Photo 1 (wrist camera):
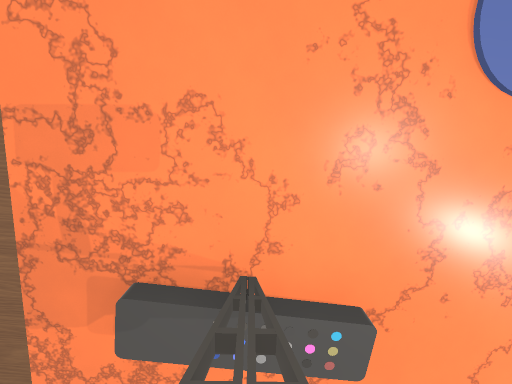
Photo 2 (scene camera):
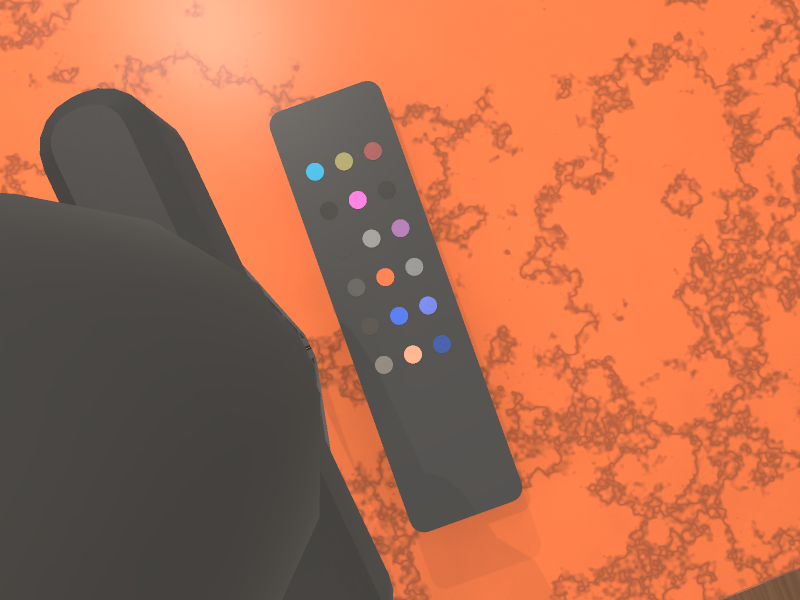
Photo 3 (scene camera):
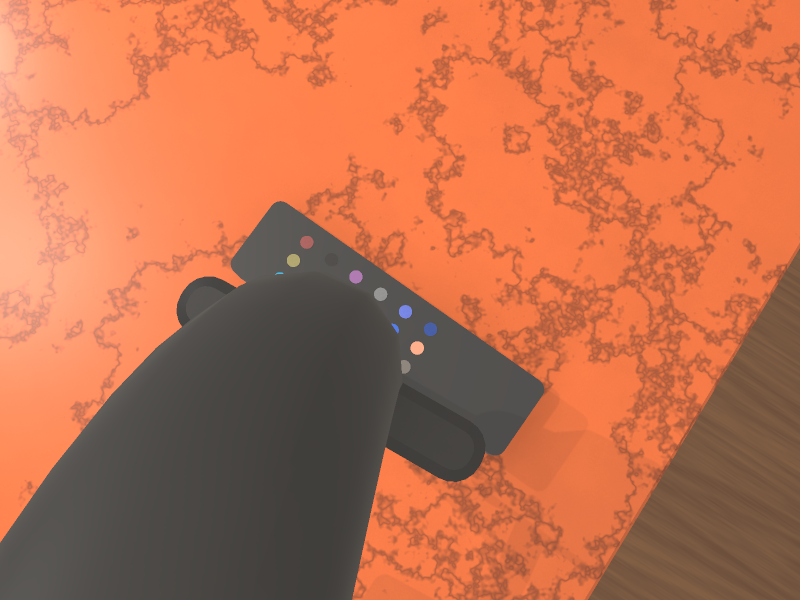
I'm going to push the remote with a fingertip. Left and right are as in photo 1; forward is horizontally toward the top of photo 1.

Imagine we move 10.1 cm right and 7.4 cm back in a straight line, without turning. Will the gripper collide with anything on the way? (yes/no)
yes
